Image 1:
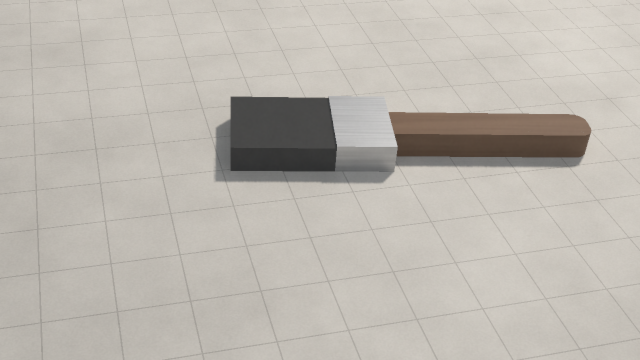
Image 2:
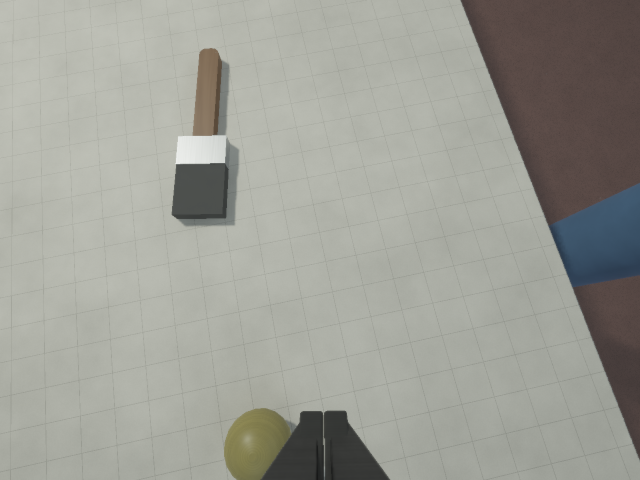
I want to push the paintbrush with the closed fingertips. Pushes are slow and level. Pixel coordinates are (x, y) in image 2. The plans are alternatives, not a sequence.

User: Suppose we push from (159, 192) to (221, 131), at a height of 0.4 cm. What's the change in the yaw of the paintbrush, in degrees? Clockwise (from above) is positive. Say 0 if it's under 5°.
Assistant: -15

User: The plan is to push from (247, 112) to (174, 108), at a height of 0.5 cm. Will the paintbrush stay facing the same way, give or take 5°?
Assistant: No

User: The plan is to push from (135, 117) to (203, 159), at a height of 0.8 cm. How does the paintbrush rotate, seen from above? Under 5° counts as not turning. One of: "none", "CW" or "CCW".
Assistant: CCW

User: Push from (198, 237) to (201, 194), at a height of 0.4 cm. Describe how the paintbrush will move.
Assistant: It slides along with almost no turn.

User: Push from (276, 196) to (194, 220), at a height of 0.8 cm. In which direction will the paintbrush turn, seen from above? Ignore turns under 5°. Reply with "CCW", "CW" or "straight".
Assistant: CW

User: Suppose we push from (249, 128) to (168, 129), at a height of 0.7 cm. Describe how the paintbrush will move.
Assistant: It slides, and turns counterclockwise by about 30° (seen from above).
